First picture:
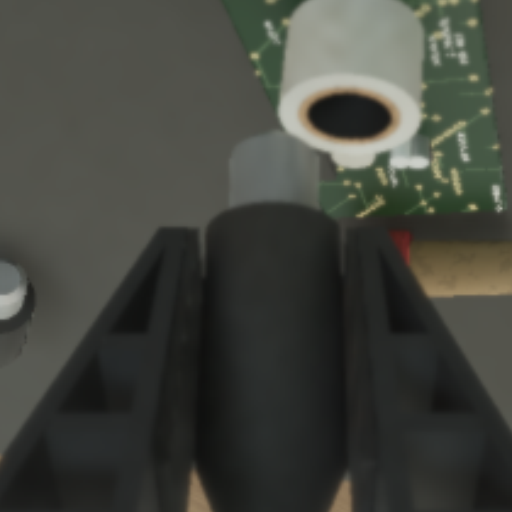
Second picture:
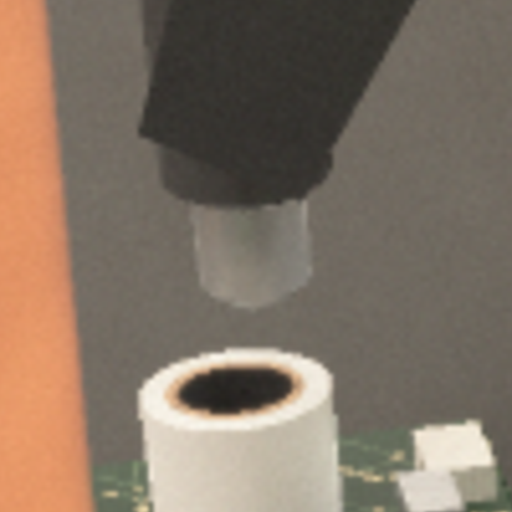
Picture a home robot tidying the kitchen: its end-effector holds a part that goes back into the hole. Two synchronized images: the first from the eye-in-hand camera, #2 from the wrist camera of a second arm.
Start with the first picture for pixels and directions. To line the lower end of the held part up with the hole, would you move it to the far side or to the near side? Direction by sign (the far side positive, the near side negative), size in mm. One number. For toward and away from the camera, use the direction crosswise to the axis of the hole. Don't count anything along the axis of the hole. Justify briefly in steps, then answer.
The first picture: tip at (274, 147), hole at (349, 117)
The second picture: tip at (256, 289), hole at (235, 389)
Let g be the gap along the axis, d the offset away from the first picture's camera, and s the offset to the right in the first picture
s ≈ -10.2 mm
In the first picture it looks 5.0 mm out along the axis: 0.83 g + 0.56 d + 0.02 s = 5.0
In the second picture it looks 3.4 mm across the axis (right is positive): -0.97 d - 0.23 s = 3.4
Solving: g = 7.0 mm, d = -1.1 mm
Answer: 1.1

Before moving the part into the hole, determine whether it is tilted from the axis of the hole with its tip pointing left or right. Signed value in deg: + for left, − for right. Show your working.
Tip at (274, 147)
30 mm back along its center line: (272, 348)
If it were straight, that would be at (251, 349)
The difference has a component of 21.3 px right
At about 7.97 px/mm, that's 21.3 / 7.97 = 2.7 mm
Its tail end leans asin(2.7 / 30) = 5° that way, so its tip points left
Answer: 5

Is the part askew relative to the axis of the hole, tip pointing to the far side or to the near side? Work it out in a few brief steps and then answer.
If it were straight, the part would be seen about 58° from end-on
It's seen about 57° from end-on
Its tail end leans 58 - 57 = 1° to the near side, so its tip points to the far side
Answer: Far side
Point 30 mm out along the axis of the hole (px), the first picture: (334, 308)
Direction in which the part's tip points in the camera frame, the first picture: [0.00, -0.87, 0.49]
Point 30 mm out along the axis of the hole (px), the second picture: (206, 114)
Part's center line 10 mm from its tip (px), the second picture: (248, 204)
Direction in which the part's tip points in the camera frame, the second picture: [0.04, 0.78, 0.63]
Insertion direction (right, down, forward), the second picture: [0.06, 0.83, 0.55]
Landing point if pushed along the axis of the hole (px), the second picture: (262, 350)
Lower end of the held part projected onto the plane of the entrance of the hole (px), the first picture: (279, 106)

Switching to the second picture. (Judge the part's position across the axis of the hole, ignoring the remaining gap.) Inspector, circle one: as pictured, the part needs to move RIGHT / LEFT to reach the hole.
Left

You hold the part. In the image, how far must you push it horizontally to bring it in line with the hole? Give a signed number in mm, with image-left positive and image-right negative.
+3.3 mm
